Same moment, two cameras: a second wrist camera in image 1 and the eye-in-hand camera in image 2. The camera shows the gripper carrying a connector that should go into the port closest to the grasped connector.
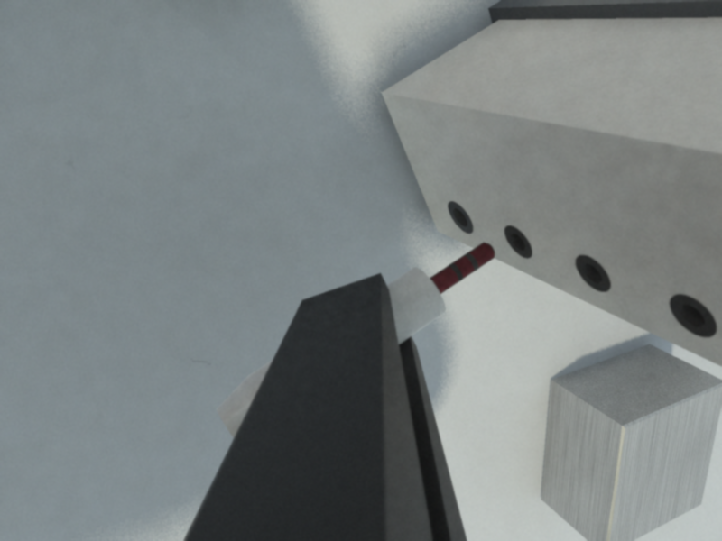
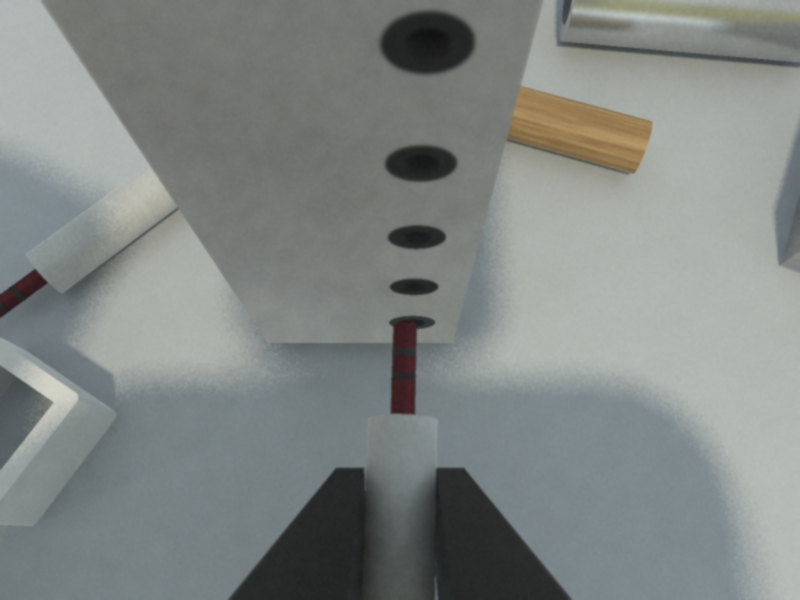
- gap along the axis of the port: 5.0 mm
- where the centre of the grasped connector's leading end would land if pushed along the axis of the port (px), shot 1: (511, 233)
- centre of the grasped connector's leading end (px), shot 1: (490, 248)
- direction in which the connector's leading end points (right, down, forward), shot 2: [0.03, -0.95, 0.30]
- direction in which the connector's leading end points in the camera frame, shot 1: [0.82, -0.53, 0.23]
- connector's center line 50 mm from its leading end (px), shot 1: (251, 408)
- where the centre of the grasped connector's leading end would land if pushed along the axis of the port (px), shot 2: (405, 290)
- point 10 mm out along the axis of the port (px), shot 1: (476, 272)
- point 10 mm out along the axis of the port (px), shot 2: (414, 353)
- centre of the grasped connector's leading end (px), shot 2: (405, 322)
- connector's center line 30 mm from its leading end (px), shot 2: (399, 540)
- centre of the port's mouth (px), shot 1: (518, 241)
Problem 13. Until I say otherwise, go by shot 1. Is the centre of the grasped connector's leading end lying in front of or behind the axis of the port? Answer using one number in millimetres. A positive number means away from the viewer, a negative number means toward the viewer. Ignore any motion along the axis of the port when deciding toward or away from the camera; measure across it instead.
0.3
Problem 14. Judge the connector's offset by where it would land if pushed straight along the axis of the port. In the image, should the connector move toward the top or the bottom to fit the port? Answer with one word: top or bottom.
bottom
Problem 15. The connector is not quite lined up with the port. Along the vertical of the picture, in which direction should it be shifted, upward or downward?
Downward
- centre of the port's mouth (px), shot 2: (414, 286)
